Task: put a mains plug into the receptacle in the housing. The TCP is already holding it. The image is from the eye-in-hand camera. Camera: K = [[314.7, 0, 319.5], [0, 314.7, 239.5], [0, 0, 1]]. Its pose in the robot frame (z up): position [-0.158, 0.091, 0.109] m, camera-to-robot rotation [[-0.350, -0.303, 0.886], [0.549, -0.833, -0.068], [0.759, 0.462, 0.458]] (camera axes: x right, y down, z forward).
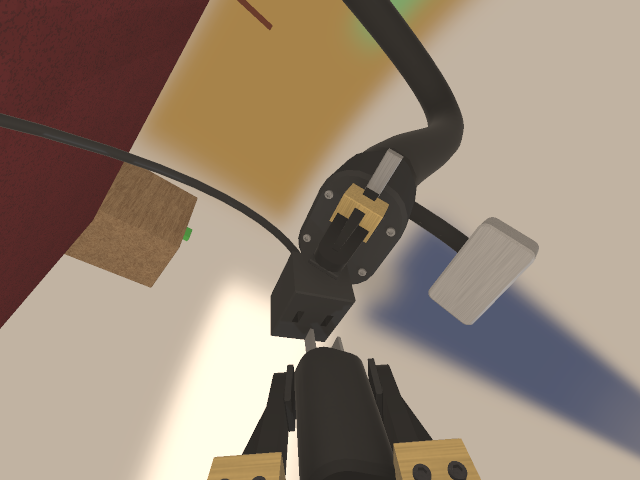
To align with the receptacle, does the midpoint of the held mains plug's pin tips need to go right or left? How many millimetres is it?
3.1 mm left
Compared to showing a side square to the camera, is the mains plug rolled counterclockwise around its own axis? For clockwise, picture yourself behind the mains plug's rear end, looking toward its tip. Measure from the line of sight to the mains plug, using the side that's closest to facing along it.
no
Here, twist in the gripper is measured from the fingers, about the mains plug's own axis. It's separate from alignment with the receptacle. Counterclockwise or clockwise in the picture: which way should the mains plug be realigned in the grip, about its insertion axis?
counterclockwise
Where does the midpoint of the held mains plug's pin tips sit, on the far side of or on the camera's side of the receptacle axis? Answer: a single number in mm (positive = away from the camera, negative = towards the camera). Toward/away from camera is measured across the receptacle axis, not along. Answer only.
12.2
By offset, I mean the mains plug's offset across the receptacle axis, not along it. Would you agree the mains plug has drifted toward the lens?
No
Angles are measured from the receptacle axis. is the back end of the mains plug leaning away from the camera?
no
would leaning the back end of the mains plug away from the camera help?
yes
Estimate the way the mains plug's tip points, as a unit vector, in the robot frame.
[0.97, 0.17, 0.17]
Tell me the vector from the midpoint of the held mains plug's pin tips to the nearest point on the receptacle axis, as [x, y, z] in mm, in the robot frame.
[-3.4, 5.6, -10.7]
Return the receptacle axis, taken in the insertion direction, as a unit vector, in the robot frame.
[0.90, 0.44, -0.06]
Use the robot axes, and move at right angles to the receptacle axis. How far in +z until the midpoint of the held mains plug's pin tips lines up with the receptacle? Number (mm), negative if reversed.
-10.7
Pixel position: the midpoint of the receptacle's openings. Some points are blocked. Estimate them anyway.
(312, 318)
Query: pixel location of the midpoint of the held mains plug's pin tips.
(322, 337)
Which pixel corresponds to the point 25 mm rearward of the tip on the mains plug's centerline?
(331, 383)
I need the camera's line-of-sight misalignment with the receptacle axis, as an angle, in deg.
56.2
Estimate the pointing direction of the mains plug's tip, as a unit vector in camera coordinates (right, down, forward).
[-0.12, -0.36, 0.92]
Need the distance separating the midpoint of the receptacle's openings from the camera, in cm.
13.3 cm
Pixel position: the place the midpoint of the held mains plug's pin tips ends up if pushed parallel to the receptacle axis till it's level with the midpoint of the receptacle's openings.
(321, 333)
